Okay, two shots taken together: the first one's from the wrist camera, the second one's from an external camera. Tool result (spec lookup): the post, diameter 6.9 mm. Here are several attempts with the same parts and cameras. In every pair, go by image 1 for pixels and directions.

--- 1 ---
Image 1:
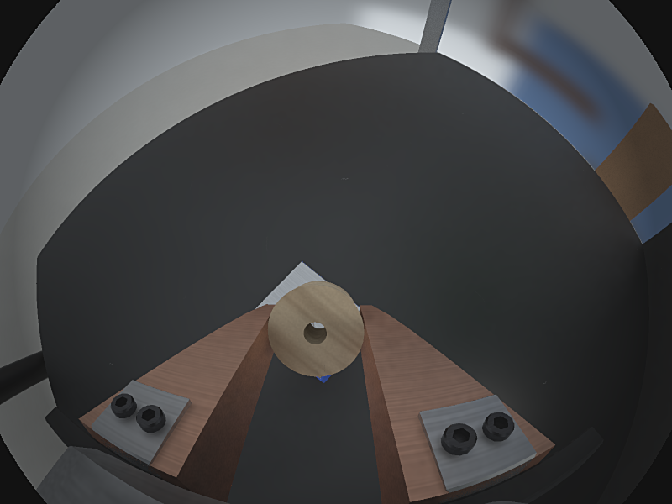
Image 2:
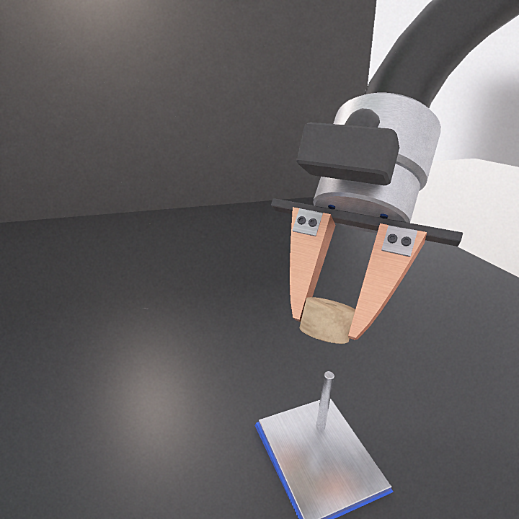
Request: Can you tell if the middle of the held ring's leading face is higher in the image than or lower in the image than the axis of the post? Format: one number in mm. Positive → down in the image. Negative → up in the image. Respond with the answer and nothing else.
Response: 4
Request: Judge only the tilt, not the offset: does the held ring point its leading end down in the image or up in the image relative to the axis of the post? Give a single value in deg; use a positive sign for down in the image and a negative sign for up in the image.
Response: -26
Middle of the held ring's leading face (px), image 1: (319, 319)
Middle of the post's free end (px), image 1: (307, 324)

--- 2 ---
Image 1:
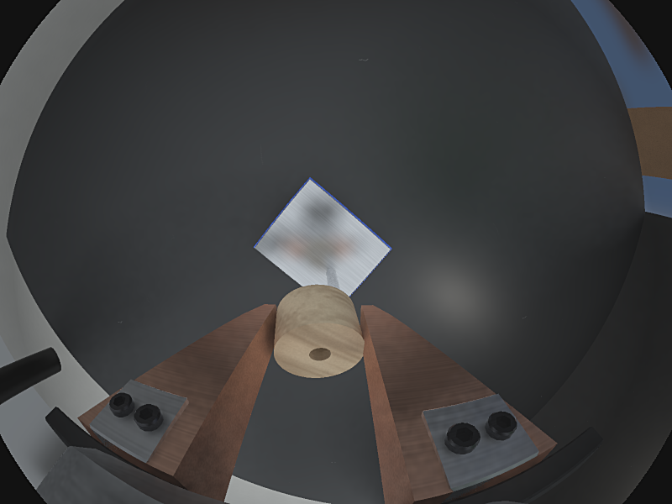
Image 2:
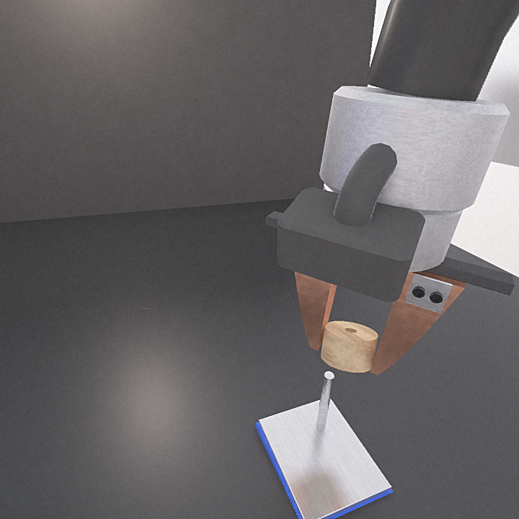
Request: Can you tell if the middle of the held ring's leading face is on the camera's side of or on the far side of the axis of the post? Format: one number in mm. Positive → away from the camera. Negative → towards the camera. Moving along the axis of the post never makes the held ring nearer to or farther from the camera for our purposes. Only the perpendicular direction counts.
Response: -2
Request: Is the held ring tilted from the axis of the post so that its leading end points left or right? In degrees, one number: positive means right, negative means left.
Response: -4
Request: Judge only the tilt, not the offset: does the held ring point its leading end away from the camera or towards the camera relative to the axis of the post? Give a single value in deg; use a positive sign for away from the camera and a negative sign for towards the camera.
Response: -19
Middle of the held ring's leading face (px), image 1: (315, 315)
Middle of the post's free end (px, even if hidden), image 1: (335, 301)
